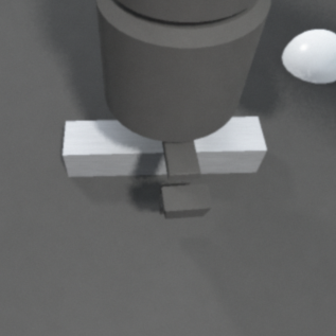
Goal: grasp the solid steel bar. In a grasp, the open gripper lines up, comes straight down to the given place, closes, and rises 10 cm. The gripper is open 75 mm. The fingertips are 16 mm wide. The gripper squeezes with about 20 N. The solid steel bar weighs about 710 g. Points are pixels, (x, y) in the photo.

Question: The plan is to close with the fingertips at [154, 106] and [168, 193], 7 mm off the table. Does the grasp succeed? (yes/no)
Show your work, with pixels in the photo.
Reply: Way in: clear.
The fingers overlap it by 18 mm from their tips.
Width at the pads: 27 mm
Once gripped, the pads press on it head-on.
Weight: about 710 g
Center of mass: [161, 147], 0 mm horizontally from the middle of where it's gripped
The pads can hold that.
Answer: yes
